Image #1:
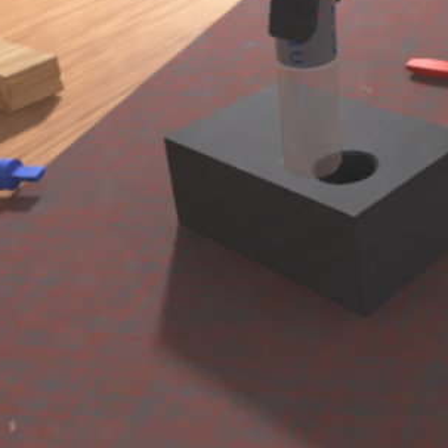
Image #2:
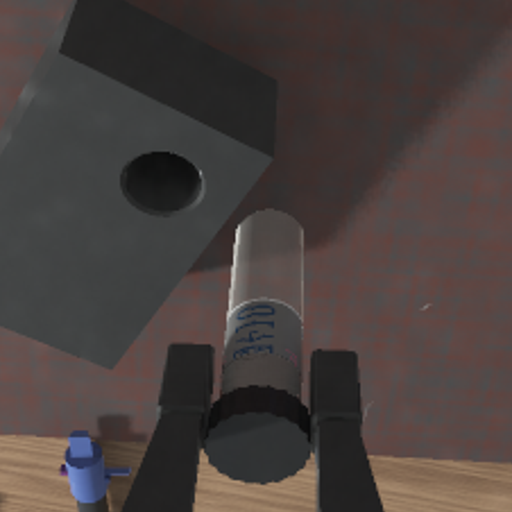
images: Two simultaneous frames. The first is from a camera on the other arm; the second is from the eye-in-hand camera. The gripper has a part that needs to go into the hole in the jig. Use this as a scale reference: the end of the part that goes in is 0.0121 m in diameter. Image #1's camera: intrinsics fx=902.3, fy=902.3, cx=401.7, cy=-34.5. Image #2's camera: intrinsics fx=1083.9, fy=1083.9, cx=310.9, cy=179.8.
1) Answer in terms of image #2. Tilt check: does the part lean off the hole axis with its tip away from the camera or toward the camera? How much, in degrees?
away, 3 degrees
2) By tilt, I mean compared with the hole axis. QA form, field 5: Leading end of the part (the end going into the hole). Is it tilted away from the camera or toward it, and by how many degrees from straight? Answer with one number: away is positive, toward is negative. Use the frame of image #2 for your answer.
3°
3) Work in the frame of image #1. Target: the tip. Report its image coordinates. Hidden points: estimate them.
(312, 164)
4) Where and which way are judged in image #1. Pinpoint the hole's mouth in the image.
(345, 166)
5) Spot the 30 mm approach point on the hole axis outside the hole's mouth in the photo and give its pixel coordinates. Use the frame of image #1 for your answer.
(332, 47)
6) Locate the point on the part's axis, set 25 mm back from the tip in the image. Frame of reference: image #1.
(306, 53)
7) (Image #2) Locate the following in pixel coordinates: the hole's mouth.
(162, 184)
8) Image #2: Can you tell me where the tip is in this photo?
(270, 234)
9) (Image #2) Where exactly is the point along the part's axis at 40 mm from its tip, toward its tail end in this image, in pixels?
(260, 402)
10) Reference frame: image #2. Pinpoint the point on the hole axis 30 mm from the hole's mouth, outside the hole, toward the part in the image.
(142, 299)
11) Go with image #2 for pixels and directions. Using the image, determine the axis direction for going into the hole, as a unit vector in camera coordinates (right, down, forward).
[0.01, -0.62, 0.78]
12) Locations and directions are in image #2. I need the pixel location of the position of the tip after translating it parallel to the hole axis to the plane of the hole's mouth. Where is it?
(272, 191)
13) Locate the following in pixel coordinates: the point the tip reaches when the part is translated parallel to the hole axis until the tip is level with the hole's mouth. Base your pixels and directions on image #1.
(319, 215)
